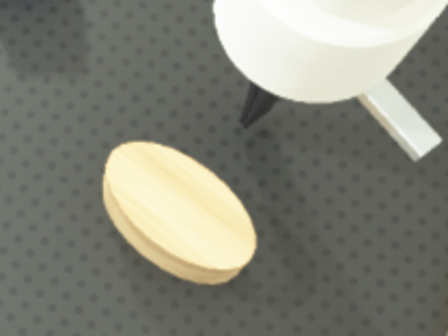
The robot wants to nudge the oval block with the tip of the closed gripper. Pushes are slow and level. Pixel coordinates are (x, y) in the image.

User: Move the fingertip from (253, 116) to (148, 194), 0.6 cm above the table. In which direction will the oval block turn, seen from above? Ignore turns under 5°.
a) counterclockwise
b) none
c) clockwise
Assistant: a
